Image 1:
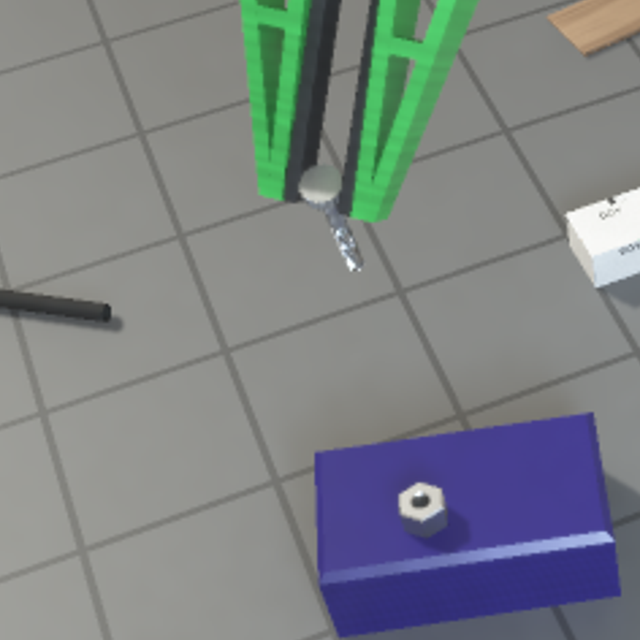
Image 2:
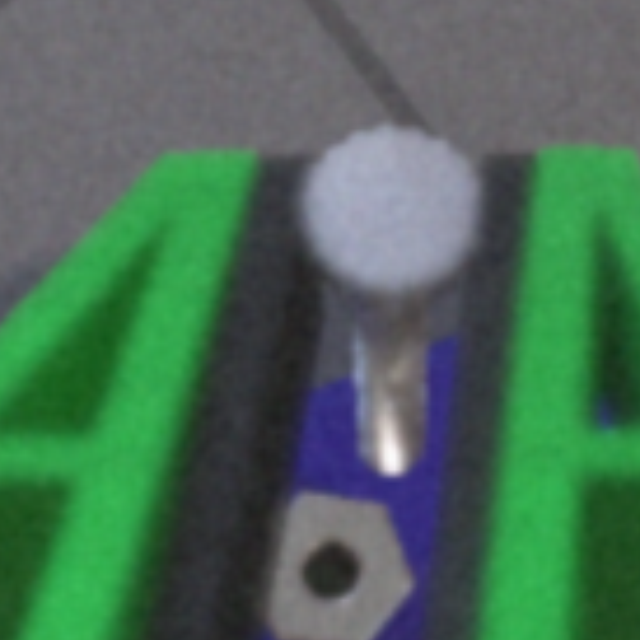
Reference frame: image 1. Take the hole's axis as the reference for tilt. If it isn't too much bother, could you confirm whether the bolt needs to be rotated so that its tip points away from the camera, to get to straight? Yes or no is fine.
No
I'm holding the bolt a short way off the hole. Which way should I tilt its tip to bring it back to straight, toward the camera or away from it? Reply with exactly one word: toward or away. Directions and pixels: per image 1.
toward
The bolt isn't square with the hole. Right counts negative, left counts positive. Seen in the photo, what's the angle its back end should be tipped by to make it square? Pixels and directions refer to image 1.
-5°
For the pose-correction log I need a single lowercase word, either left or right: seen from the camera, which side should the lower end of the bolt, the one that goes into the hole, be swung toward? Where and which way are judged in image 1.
left
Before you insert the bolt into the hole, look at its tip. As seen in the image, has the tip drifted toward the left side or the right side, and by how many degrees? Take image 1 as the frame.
The right side, 5 degrees
